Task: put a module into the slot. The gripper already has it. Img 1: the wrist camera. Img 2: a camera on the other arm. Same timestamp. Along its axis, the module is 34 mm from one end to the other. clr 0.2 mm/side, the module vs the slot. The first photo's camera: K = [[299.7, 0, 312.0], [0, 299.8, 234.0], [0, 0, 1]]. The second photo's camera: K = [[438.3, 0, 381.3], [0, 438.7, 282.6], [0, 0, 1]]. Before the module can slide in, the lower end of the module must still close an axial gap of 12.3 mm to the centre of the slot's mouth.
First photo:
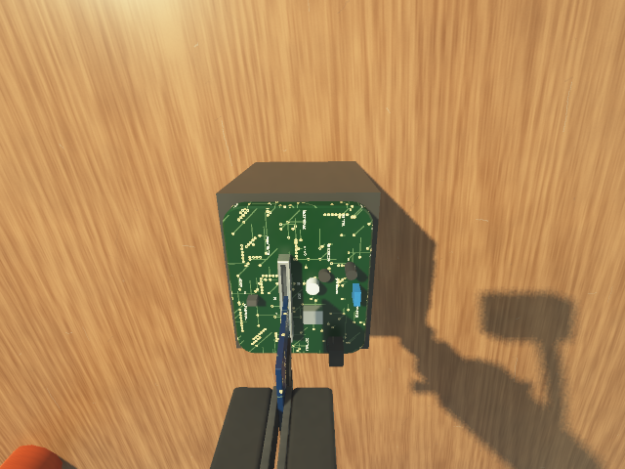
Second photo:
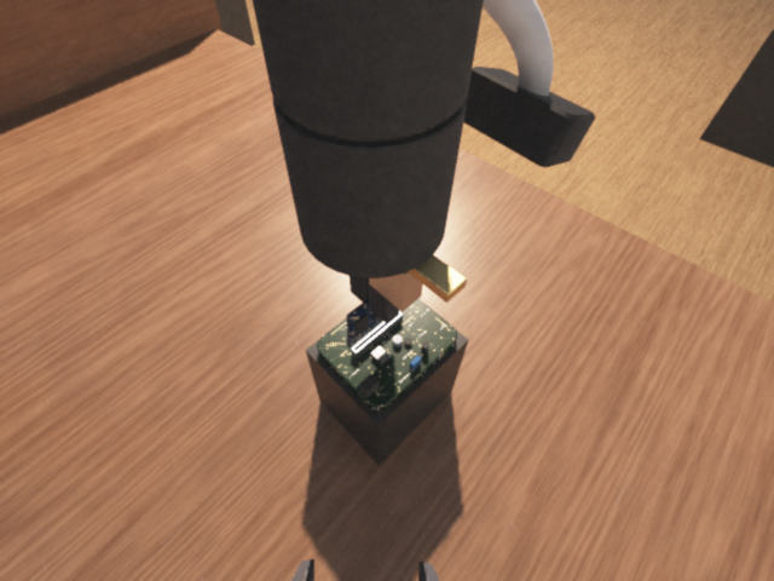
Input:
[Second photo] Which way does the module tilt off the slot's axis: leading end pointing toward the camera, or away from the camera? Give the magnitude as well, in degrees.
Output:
Away, 1°
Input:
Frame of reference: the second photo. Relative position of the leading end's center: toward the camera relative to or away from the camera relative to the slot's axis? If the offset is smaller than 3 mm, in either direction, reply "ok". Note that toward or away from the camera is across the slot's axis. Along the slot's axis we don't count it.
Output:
Toward
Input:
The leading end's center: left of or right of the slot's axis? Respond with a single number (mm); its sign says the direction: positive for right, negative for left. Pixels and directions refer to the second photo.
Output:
-3.1
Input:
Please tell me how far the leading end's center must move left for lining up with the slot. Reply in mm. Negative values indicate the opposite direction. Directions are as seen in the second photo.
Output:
-3.1
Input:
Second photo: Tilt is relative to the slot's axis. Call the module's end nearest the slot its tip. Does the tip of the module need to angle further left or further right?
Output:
Further right
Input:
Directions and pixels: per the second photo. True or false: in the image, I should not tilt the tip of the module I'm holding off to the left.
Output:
True
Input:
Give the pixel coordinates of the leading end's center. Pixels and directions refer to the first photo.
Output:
[287, 337]
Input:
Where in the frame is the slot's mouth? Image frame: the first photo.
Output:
[285, 304]
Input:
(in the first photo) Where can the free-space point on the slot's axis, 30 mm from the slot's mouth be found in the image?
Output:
[275, 360]
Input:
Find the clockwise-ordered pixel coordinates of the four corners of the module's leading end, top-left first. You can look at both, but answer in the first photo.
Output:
[283, 295], [288, 295], [291, 374], [287, 374]
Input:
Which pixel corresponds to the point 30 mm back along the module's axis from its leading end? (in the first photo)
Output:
[282, 408]
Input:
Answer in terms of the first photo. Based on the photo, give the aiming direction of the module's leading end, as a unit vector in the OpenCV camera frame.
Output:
[-0.03, -0.35, 0.93]
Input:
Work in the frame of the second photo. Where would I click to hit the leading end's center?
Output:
[372, 328]
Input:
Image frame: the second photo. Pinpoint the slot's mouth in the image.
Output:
[377, 330]
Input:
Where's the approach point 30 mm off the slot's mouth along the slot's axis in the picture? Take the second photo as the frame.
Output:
[377, 302]
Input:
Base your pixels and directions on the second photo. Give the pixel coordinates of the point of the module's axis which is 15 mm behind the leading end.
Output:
[373, 314]
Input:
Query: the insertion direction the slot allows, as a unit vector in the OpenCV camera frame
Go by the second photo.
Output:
[0.00, 0.60, 0.80]
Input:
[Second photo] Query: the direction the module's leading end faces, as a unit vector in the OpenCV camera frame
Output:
[-0.05, 0.59, 0.81]
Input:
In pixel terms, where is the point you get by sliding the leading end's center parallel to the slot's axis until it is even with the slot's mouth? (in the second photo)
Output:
[372, 339]
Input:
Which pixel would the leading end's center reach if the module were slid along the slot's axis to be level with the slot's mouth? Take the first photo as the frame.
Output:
[290, 316]
